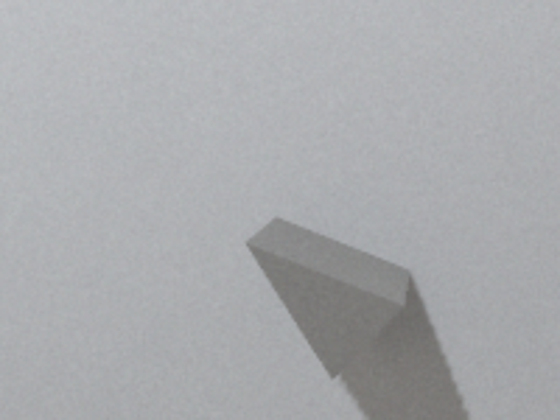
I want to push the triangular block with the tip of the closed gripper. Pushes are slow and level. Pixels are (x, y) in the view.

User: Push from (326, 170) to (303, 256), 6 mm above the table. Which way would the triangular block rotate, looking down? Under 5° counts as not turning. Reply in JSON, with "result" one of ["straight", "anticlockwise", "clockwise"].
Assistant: {"result": "anticlockwise"}
